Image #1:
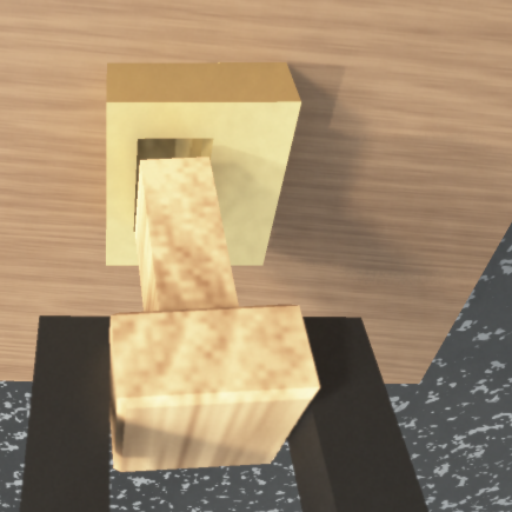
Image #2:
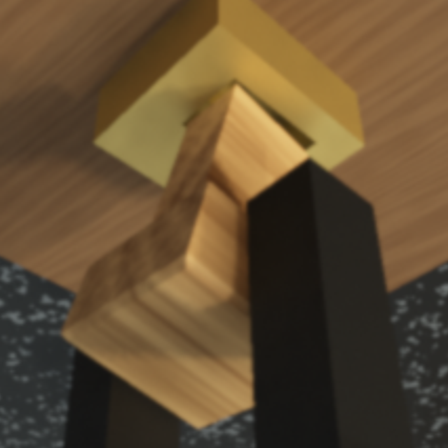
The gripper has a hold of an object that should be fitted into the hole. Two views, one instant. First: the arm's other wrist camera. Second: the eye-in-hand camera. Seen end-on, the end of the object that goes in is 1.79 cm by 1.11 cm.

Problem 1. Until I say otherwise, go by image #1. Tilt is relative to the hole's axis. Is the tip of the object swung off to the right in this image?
No.
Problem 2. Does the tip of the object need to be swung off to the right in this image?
Yes.
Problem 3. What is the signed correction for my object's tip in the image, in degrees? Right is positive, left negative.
2.2°
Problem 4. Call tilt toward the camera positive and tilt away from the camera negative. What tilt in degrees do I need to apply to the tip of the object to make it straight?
-12.2°
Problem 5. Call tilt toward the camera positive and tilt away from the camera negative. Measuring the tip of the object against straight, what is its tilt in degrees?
+12.2°
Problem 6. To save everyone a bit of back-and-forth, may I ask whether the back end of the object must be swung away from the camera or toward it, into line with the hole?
Toward
